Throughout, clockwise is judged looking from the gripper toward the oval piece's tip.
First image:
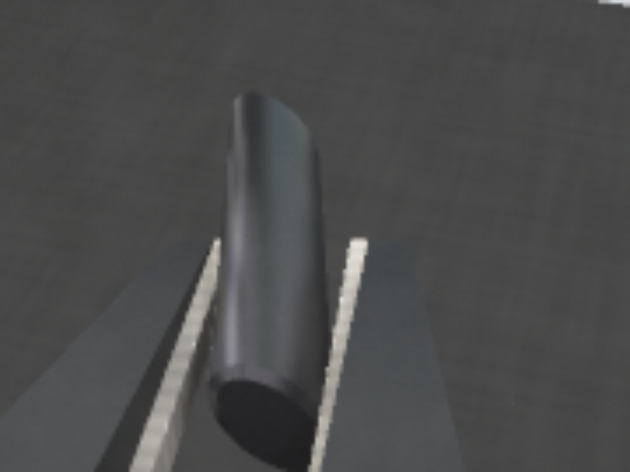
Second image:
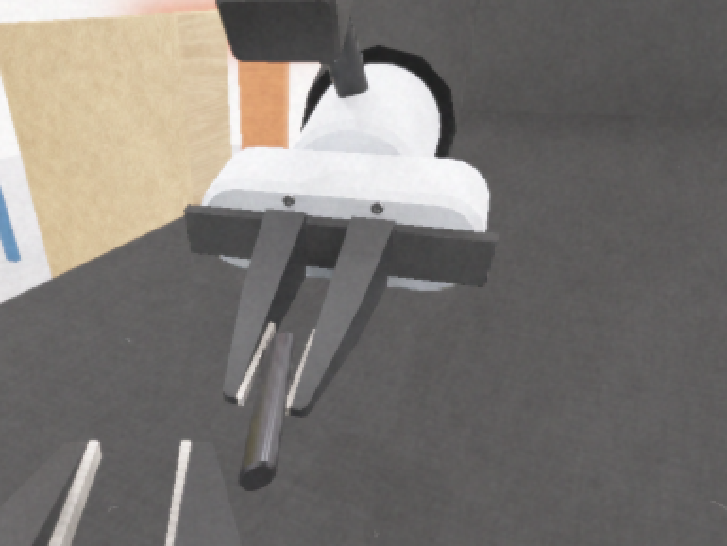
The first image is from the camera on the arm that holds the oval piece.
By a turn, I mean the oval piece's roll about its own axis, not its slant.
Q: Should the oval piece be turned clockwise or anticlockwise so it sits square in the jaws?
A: clockwise
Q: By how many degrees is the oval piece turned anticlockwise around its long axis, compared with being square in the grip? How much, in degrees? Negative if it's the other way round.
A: 29
